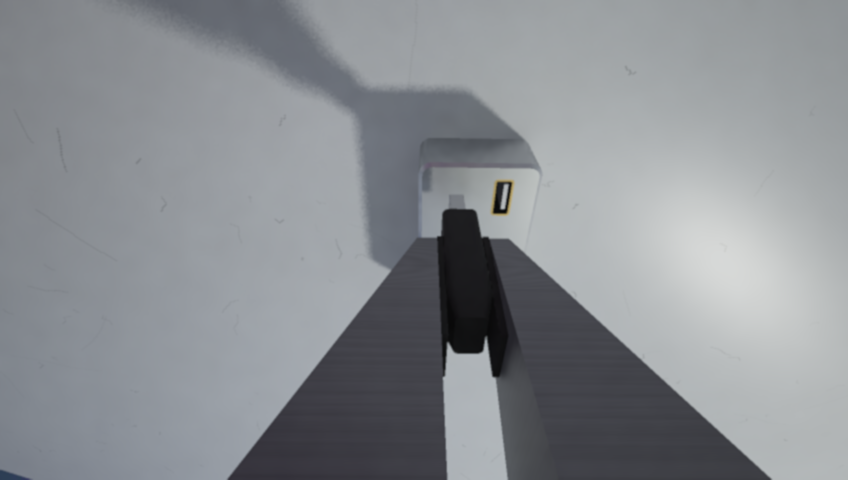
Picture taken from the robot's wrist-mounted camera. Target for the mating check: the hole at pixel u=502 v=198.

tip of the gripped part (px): (455, 210)
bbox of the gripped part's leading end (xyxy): [447, 193, 463, 225]
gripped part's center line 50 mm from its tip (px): (469, 336)
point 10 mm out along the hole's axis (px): (506, 214)
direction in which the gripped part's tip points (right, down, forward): [-0.01, -0.61, 0.79]
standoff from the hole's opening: 8.7 mm
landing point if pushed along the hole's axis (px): (454, 196)

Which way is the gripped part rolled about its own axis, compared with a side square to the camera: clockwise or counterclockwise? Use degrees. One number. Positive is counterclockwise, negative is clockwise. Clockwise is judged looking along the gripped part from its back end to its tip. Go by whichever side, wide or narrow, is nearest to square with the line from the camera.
-8.8

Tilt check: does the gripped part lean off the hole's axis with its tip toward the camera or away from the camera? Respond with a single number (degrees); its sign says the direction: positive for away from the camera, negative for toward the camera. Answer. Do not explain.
-0.2

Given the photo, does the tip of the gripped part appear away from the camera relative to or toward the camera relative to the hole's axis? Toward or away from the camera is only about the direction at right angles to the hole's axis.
toward
